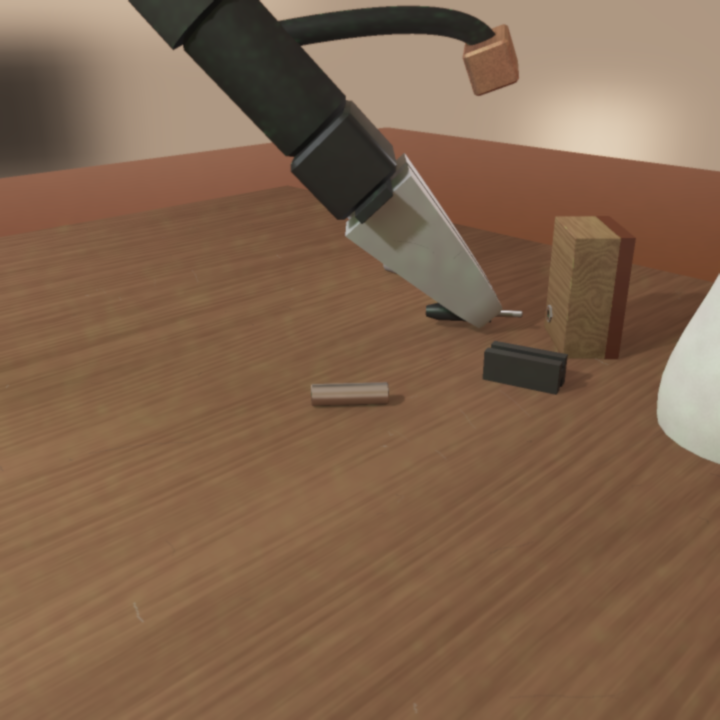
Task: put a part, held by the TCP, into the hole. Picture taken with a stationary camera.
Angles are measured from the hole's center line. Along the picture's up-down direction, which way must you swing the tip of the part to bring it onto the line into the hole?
Upward
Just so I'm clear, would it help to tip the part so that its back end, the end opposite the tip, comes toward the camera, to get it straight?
Yes
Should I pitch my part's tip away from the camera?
Yes.
